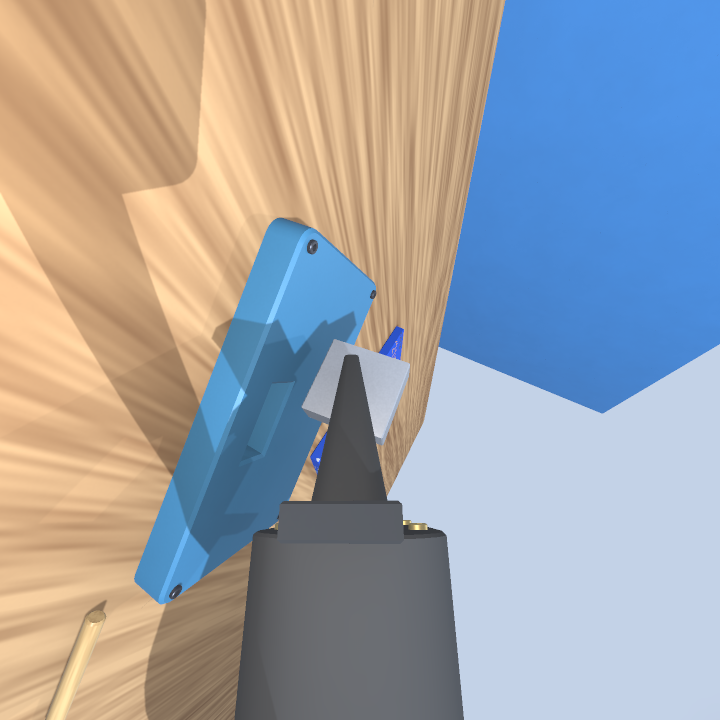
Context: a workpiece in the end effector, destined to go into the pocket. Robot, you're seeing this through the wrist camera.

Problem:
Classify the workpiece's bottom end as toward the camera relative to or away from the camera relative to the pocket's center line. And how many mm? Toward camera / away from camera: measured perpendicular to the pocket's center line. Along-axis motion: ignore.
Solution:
Away, 0.1 mm
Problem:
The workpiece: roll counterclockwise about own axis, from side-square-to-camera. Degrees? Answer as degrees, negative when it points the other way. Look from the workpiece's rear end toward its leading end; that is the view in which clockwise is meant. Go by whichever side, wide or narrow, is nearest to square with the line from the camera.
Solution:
-17
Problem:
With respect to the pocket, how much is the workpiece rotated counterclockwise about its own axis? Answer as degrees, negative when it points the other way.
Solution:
-26
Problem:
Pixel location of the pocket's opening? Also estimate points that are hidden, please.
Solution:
[268, 422]
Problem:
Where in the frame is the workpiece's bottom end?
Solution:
[320, 377]
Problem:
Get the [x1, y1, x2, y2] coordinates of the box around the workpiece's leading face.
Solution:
[300, 338, 337, 416]
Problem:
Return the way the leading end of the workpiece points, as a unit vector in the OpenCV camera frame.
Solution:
[-0.92, -0.31, 0.25]
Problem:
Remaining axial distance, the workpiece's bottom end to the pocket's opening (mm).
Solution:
9.7 mm
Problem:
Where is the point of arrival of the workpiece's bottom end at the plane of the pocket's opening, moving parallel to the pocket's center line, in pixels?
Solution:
[299, 367]
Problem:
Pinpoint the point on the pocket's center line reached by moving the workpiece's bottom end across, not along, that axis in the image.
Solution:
[289, 434]
